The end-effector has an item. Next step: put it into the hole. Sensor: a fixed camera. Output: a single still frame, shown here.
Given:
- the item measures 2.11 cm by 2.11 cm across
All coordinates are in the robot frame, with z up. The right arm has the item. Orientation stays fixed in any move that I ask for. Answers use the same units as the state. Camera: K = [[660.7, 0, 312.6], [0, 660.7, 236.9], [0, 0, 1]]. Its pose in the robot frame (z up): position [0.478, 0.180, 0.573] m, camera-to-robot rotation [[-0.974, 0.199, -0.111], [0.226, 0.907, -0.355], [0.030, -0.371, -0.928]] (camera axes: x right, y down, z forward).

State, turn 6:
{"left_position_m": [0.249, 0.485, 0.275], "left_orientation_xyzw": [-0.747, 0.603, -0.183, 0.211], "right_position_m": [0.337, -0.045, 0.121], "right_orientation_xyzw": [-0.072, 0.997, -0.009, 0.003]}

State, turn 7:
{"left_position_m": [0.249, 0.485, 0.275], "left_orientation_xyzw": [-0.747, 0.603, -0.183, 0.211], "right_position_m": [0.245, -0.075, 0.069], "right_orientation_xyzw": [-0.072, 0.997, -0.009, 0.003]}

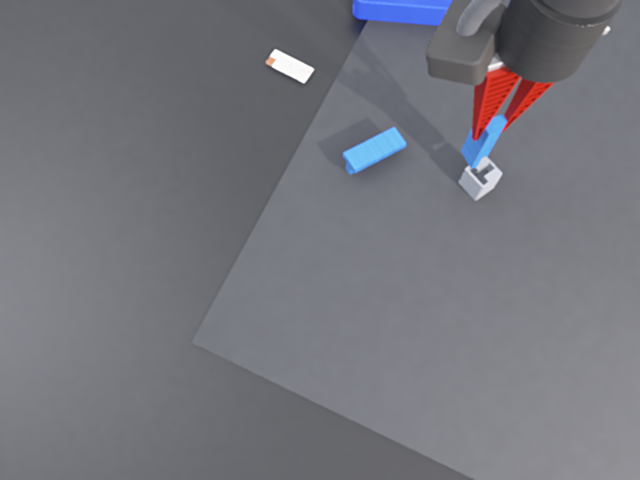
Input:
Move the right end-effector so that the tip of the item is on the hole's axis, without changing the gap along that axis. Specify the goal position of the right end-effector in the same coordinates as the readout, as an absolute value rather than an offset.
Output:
[0.241, -0.060, 0.069]
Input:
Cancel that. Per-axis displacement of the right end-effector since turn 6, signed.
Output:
[-0.092, -0.030, -0.052]
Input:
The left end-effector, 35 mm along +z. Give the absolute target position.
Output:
[0.249, 0.485, 0.310]
